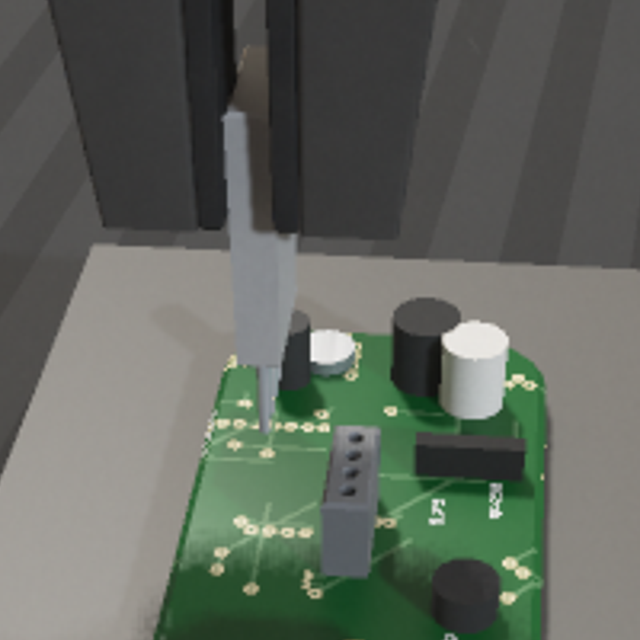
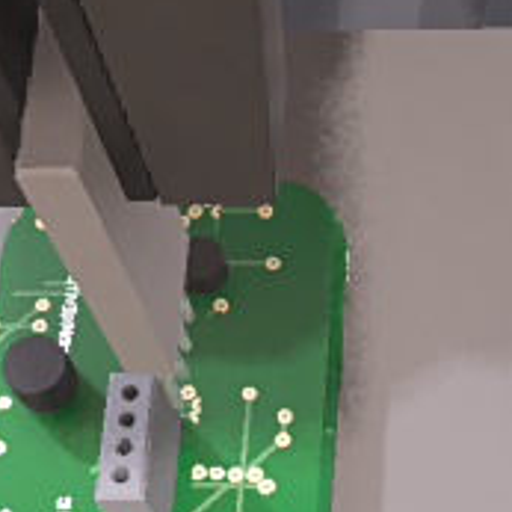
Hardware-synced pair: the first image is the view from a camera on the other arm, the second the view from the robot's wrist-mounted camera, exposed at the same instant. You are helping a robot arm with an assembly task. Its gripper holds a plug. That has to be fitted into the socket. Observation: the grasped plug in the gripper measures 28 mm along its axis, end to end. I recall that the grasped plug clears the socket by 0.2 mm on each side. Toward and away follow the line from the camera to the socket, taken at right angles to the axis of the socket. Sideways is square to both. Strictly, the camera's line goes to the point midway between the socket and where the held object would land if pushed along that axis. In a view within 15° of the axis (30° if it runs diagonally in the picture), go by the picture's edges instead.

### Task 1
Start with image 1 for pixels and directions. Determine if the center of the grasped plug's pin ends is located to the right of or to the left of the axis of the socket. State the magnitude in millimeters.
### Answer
7.0 mm left
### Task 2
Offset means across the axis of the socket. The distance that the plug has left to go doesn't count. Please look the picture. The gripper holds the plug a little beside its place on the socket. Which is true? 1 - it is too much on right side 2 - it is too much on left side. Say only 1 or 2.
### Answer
2
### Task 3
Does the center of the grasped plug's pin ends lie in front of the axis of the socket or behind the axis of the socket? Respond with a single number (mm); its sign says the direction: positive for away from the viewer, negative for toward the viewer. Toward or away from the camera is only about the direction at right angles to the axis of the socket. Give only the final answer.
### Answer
-1.5
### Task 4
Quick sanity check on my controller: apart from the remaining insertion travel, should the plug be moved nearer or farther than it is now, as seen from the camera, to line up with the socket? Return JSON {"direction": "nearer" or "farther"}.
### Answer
{"direction": "farther"}
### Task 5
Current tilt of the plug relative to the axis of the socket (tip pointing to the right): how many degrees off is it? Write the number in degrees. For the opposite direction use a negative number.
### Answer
0
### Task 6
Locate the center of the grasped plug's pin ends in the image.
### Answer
(270, 402)
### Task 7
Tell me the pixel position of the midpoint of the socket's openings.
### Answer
(351, 463)
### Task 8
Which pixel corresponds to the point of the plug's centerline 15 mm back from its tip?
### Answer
(264, 245)
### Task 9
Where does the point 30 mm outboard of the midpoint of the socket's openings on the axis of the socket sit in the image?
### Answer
(354, 149)
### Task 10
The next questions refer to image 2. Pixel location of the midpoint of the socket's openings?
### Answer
(125, 433)
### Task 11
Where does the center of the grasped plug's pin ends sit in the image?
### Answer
(184, 359)
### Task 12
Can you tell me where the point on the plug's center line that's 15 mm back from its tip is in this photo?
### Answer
(128, 239)
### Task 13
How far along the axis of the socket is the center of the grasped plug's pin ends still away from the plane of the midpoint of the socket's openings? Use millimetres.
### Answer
7.8 mm
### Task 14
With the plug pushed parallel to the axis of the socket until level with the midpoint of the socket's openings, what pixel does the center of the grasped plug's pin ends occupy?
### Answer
(207, 409)
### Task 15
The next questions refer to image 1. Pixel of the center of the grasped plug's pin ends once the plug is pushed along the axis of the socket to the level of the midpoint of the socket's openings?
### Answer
(273, 475)
